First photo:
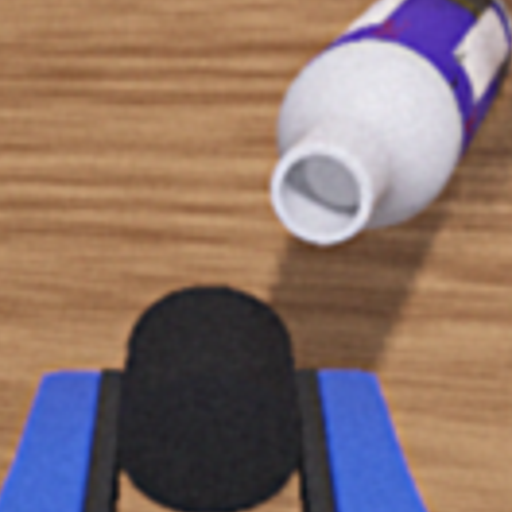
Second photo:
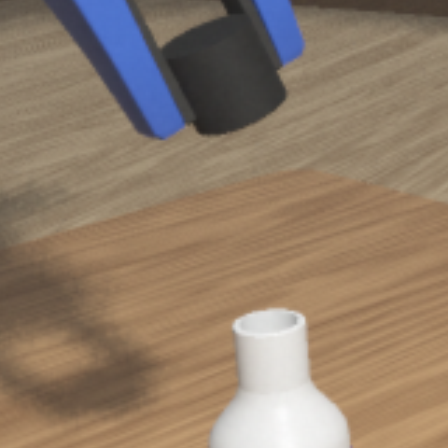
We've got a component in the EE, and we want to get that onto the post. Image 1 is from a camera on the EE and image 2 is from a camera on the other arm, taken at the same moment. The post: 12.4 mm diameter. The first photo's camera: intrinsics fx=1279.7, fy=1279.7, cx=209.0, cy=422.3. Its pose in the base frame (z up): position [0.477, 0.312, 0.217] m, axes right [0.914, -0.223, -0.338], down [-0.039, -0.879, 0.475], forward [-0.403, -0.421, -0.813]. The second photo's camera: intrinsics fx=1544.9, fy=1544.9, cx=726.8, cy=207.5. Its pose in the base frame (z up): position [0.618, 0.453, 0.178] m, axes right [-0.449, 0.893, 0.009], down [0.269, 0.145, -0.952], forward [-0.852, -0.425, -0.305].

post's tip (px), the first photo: (320,195)
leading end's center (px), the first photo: (209,354)
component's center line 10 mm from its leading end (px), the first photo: (209,416)
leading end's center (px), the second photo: (243,112)
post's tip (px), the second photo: (269,322)
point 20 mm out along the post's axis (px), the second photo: (259,213)
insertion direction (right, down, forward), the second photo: [-0.01, 0.95, 0.31]
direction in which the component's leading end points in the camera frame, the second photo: [0.30, 0.84, 0.45]
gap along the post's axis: 37.1 mm
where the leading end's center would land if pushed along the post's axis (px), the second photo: (261,315)
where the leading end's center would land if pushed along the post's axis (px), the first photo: (313,222)

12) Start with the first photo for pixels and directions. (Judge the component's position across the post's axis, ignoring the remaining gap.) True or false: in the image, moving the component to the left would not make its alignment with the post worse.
False

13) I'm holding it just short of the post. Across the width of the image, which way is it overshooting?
To the left.

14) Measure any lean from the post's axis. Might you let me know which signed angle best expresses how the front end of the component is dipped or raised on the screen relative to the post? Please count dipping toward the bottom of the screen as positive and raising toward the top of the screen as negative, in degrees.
-7°

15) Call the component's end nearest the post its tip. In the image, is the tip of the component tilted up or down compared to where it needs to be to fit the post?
up

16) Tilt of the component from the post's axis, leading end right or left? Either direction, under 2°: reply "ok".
left

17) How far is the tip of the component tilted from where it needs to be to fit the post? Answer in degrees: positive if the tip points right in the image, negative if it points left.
-20°

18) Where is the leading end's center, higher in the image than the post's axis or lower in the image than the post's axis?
lower

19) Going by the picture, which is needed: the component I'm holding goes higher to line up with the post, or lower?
higher

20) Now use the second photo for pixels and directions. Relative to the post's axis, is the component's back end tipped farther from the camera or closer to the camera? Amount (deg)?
4° closer
